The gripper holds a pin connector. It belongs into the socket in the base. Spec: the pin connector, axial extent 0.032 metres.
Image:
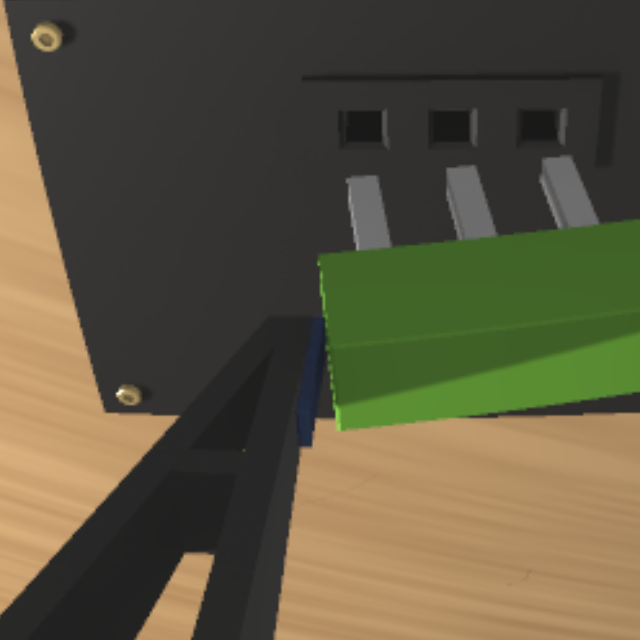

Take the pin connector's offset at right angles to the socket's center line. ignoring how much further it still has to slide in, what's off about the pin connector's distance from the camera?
it's too close
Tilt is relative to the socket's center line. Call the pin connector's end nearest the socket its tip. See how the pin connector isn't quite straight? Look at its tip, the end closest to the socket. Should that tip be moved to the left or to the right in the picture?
Right
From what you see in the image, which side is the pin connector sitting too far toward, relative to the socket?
The right
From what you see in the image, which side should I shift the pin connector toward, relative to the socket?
The left
